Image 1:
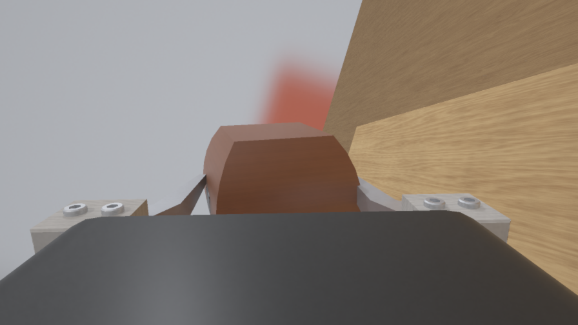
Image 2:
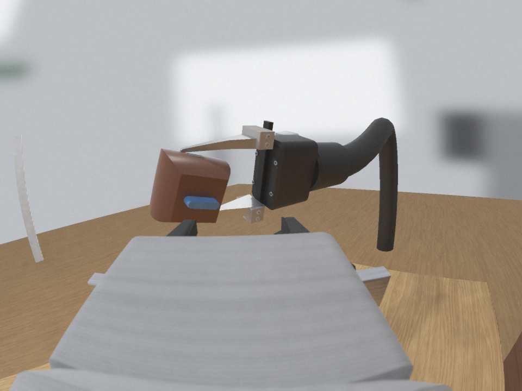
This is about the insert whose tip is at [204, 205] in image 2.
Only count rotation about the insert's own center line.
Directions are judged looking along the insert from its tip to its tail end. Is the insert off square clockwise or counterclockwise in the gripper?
Clockwise

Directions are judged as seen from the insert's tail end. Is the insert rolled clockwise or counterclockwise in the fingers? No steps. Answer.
Counterclockwise

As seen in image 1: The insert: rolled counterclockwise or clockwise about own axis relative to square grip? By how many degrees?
15.4 degrees counterclockwise

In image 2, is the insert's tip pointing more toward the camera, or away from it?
Toward

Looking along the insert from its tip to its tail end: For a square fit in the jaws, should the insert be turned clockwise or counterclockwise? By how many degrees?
15.4 degrees counterclockwise

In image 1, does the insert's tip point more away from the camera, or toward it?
Away
